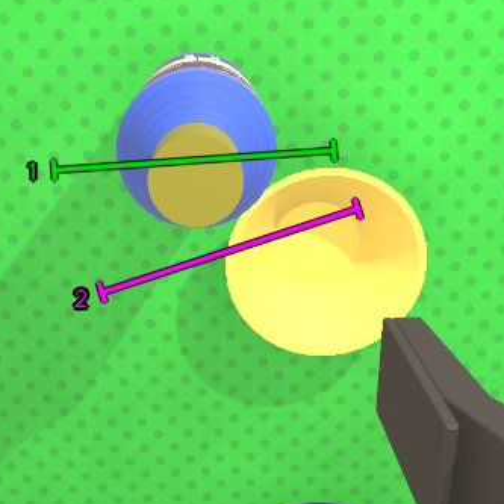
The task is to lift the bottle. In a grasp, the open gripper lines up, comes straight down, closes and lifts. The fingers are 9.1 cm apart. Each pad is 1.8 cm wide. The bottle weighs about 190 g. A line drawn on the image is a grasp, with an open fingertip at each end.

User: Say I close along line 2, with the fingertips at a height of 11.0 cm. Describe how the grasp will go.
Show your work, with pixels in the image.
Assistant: Open fingertips: (101, 292) and (357, 208)
Way in: clear.
Between the pads: nothing. They close 0.8 cm to the side of it.
Answer: The fingers miss it, and close on air.
